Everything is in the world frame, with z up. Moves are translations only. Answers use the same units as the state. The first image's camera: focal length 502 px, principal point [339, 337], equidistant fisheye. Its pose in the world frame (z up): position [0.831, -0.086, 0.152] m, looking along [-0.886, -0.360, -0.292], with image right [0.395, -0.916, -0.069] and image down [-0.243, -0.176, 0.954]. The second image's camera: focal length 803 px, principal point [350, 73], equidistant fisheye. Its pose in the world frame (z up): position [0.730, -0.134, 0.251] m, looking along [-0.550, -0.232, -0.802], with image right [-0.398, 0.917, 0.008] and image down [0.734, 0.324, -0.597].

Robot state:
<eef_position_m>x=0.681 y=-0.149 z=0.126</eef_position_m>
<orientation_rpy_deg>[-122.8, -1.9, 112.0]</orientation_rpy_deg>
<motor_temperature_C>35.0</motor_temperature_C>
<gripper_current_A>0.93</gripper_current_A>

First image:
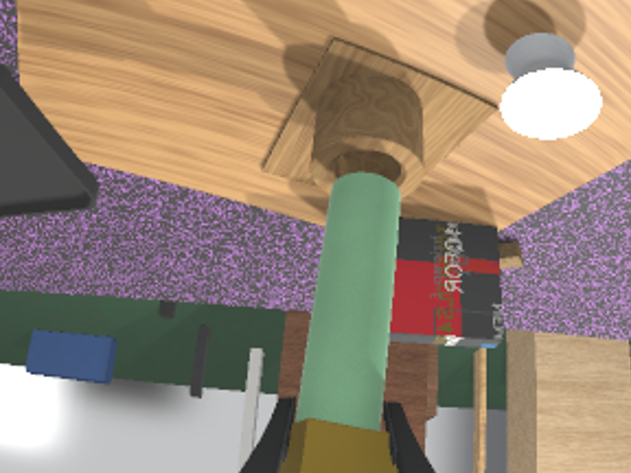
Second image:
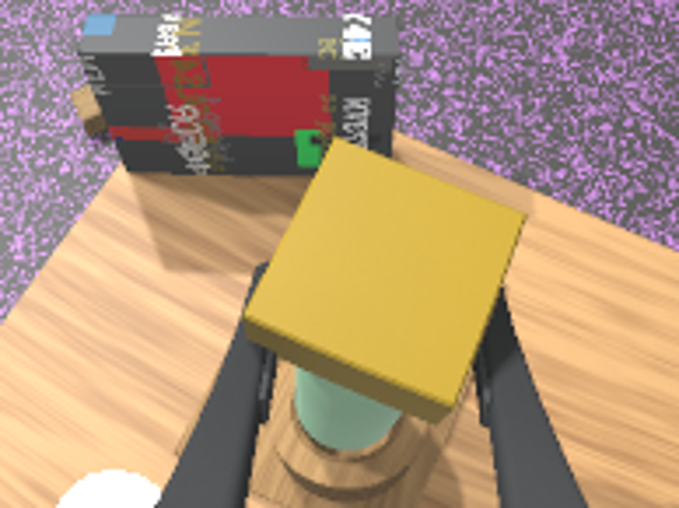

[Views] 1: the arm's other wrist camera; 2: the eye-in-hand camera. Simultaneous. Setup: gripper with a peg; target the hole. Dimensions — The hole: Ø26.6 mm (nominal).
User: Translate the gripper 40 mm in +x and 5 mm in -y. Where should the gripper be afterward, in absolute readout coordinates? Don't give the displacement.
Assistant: x=0.721 y=-0.154 z=0.126
